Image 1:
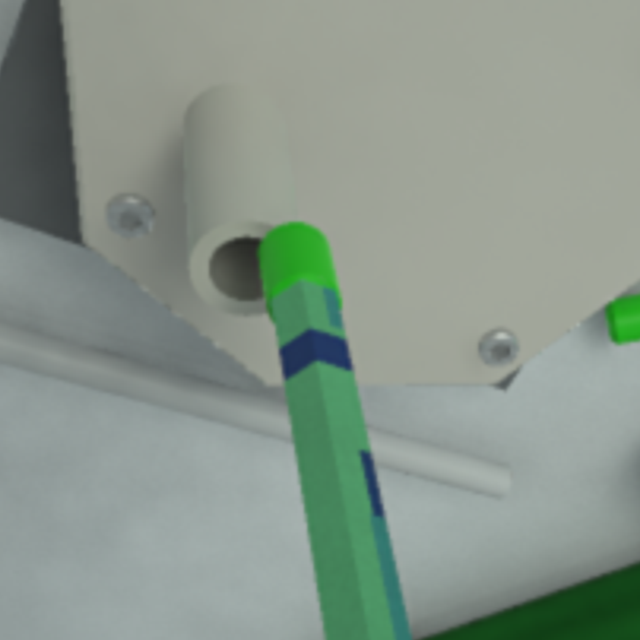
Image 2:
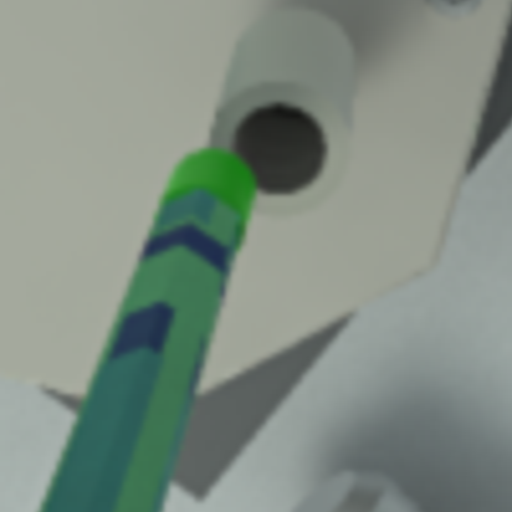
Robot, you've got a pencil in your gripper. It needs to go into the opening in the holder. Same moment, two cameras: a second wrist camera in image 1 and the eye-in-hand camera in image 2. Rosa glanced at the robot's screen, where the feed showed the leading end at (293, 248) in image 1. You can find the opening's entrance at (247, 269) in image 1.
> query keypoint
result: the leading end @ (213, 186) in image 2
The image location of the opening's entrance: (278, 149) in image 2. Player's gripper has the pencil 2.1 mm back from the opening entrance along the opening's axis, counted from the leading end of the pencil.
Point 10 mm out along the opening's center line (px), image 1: (252, 322)
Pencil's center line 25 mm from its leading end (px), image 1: (319, 384)
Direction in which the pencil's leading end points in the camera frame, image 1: [-0.21, -0.69, 0.69]
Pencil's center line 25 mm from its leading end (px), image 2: (179, 284)
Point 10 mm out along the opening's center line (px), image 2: (273, 181)
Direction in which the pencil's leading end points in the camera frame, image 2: [0.19, -0.35, 0.92]
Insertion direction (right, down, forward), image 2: [0.15, -0.32, 0.93]
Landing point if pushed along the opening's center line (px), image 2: (214, 180)
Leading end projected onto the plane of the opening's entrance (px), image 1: (292, 237)

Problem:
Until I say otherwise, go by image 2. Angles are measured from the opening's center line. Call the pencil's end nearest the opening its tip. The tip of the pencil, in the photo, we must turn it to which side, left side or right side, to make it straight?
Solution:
left

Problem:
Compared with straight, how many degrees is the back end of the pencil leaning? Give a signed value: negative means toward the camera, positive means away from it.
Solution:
+2°

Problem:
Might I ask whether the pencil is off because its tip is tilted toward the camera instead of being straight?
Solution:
Yes

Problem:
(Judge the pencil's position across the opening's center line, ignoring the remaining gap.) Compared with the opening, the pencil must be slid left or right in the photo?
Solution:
Right

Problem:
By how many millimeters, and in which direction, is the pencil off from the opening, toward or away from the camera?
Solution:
4.1 mm away from the camera

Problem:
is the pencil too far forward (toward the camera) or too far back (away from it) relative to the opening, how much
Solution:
too far back, 4.1 mm
